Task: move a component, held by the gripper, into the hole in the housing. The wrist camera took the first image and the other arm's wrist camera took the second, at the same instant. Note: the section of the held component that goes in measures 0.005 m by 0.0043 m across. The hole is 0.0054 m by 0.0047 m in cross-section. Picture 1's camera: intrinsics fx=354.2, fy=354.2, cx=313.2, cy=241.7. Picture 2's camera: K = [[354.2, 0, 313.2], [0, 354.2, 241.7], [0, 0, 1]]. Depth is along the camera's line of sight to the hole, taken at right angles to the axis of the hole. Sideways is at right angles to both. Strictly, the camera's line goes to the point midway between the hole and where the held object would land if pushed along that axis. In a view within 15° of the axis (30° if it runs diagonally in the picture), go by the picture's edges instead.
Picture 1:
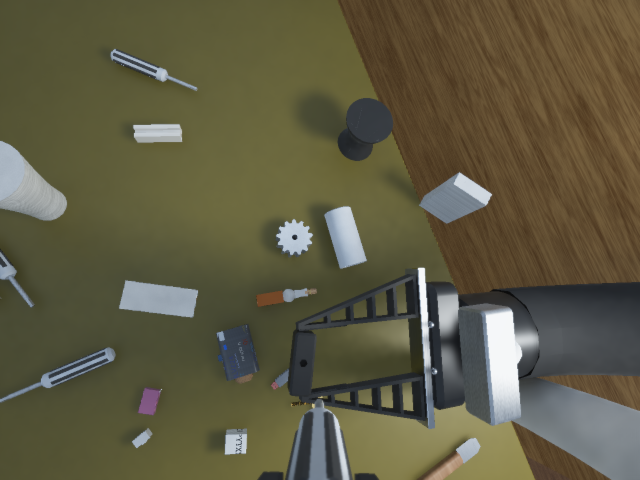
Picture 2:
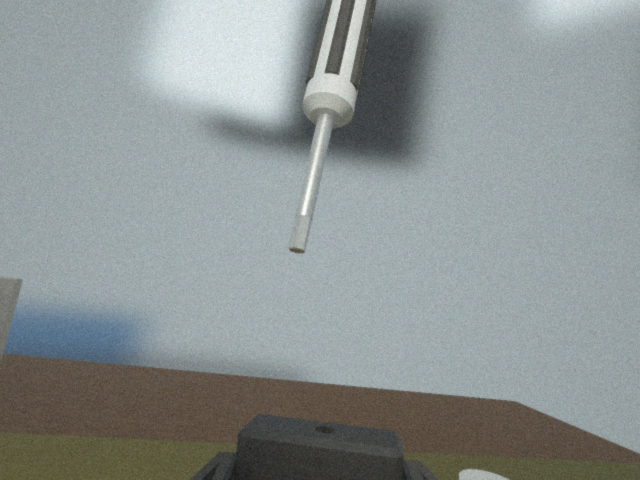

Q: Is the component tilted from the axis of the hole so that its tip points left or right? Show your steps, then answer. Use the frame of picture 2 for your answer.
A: Tip at (296, 251)
50 mm back along its center line: (329, 104)
If it were straight, that would be at (307, 84)
The difference has a component of 22.7 px right
At about 3.25 px/mm, that's 22.7 / 3.25 = 7.0 mm
Its rear end leans asin(7.0 / 50) = 8° that way, so its tip points left
Final answer: left
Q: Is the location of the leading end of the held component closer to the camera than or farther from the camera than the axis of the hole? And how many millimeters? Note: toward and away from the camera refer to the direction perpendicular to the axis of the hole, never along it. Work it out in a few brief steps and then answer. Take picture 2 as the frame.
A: Picture 2: tip at (296, 251), hole at (325, 429)
Picture 1: tip at (319, 403), hole at (303, 363)
Let g be the gap along the axis, d the offset away from picture 2's camera, and s the offset to the right in picture 2
s ≈ -10.3 mm
In picture 2 it looks 42.8 mm out along the axis: 0.95 g + 0.32 d + 0.02 s = 42.8
In picture 1 it looks -3.1 mm across the axis (right is positive): -0.91 d + 0.42 s = -3.1
Solving: g = 45.7 mm, d = -1.3 mm
Final answer: 1.3 mm closer
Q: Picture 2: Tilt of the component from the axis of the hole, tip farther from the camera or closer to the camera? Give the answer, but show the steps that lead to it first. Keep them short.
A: If it were straight, the component would be seen about 97° from end-on
It's seen about 106° from end-on
Its rear end leans 106 - 97 = 9° farther from the camera, so its tip points closer to the camera
Final answer: closer
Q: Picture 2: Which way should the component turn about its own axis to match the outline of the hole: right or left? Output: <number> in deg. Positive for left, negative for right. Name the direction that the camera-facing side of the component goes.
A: -1
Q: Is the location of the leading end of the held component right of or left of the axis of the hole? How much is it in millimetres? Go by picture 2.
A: 10.3 mm left
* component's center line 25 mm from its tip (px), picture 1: (319, 415)
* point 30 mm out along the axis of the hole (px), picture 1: (310, 375)
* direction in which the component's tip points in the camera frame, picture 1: [0.02, 0.22, 0.97]
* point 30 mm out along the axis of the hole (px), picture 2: (330, 311)
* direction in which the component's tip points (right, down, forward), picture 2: [-0.19, 0.93, -0.31]
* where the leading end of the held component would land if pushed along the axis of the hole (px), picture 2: (284, 429)
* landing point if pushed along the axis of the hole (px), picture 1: (306, 379)
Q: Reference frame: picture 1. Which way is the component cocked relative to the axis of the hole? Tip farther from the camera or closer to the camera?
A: farther
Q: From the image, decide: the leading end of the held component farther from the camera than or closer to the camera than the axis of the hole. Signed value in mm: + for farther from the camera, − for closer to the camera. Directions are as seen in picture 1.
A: 10.0
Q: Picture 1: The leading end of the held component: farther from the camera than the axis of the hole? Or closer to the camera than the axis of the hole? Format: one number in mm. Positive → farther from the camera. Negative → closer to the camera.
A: 10.0
